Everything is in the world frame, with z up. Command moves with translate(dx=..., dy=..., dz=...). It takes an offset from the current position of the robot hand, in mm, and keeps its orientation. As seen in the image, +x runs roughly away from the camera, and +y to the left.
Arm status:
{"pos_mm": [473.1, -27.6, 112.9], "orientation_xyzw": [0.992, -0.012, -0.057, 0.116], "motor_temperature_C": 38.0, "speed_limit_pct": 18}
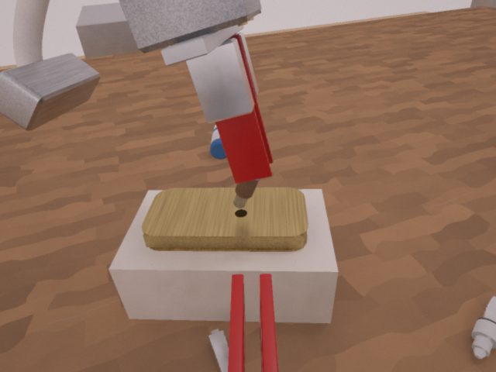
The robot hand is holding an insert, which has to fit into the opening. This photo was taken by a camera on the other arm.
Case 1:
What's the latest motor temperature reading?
38.0 C
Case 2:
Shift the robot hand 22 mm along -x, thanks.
translate(dx=-22.0, dy=0.0, dz=0.0)
